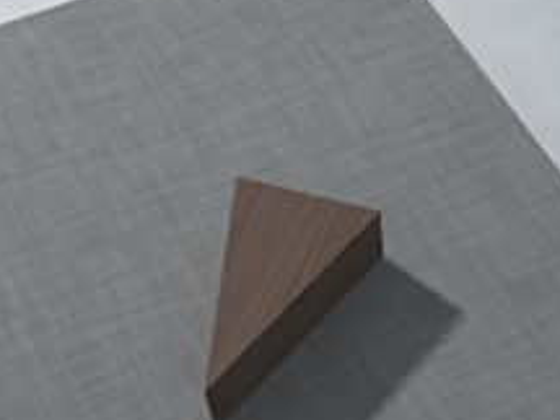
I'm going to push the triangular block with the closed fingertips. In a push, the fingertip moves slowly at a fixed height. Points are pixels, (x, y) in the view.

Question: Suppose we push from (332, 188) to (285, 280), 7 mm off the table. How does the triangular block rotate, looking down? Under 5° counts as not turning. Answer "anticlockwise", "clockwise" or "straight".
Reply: straight
